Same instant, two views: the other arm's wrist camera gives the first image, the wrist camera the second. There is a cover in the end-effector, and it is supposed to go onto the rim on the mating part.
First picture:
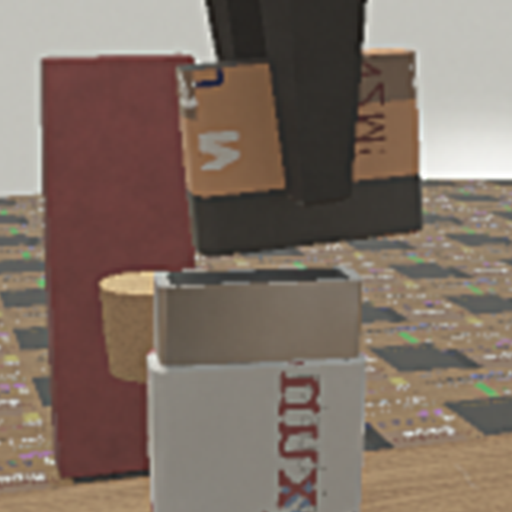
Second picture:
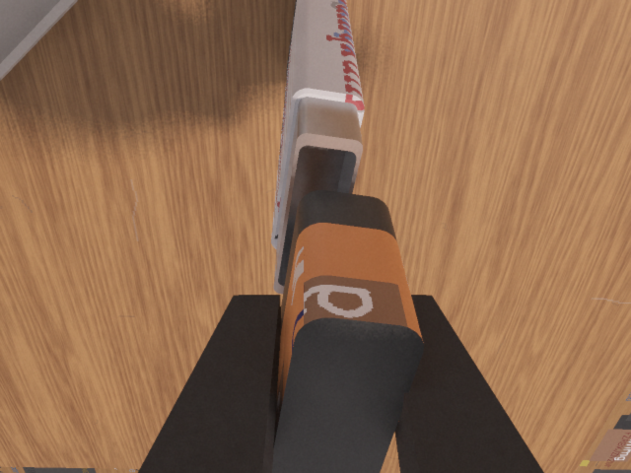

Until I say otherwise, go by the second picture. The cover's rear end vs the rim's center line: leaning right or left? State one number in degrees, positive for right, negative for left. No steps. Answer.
1
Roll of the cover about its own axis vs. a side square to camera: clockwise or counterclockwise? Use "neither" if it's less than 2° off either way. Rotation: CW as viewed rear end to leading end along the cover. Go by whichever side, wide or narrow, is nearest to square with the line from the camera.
Clockwise
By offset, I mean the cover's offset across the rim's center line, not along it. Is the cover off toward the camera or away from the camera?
away from the camera
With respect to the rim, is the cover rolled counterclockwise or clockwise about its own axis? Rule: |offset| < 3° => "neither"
neither
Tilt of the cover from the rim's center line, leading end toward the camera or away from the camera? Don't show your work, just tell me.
Away
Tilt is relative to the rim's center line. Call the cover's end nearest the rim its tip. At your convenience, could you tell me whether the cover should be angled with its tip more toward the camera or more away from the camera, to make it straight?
Toward
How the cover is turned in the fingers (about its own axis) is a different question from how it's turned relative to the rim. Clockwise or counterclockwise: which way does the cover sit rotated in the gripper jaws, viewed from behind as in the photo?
Clockwise
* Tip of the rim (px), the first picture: [257, 275]
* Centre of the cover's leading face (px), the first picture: [307, 236]
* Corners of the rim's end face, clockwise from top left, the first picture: [152, 272], [348, 265], [365, 280], [158, 287]
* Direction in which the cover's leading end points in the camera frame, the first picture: [0.07, 0.94, 0.35]
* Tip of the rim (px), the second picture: [314, 224]
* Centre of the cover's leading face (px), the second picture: [327, 289]
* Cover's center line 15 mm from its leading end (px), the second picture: [330, 355]
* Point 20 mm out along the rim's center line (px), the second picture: [314, 315]
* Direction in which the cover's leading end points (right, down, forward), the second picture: [-0.02, -0.54, 0.84]
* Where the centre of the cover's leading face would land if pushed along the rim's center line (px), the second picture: [326, 267]
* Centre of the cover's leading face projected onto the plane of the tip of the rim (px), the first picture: [306, 269]
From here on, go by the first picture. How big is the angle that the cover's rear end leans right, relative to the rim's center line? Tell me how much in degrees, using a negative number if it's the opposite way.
-5
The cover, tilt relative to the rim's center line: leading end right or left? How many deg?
5° right
